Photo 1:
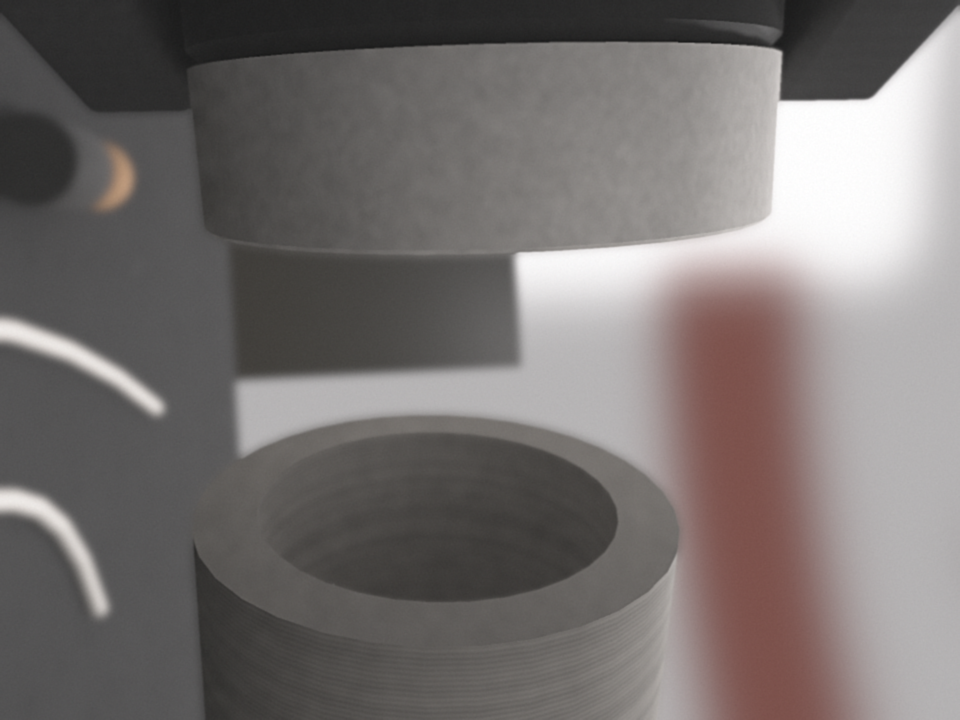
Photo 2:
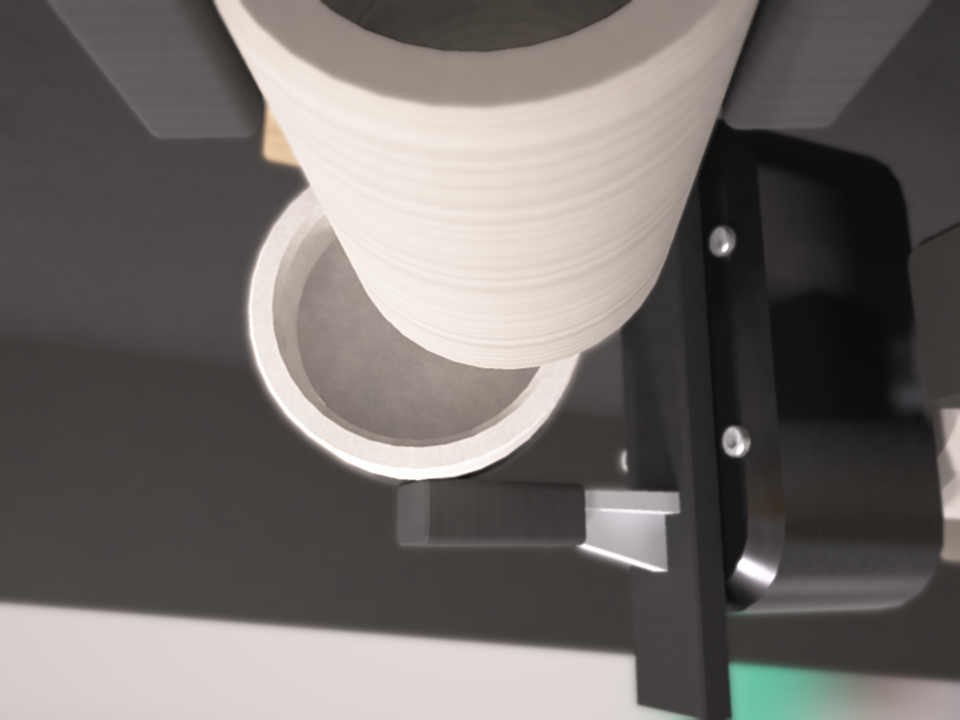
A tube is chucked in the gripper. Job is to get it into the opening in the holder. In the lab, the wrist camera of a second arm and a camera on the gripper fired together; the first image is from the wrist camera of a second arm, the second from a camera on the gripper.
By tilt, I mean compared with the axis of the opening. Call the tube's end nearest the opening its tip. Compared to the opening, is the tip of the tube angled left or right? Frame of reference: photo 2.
Right.
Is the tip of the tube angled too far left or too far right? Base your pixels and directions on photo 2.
Too far right
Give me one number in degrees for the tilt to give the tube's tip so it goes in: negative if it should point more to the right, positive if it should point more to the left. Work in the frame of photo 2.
+3°
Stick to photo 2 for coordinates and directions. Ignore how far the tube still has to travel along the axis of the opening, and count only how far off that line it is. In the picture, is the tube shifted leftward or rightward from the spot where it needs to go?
It's shifted rightward.
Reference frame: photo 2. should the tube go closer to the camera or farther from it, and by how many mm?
closer to the camera, 3.8 mm
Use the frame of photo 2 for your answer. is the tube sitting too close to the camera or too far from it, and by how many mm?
too far from the camera, 3.8 mm
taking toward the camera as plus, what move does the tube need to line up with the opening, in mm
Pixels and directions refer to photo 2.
+3.8 mm
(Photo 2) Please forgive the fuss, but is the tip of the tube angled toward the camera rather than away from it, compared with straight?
Yes
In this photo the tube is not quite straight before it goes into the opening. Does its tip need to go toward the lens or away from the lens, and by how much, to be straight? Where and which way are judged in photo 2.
Away from the lens, 4°
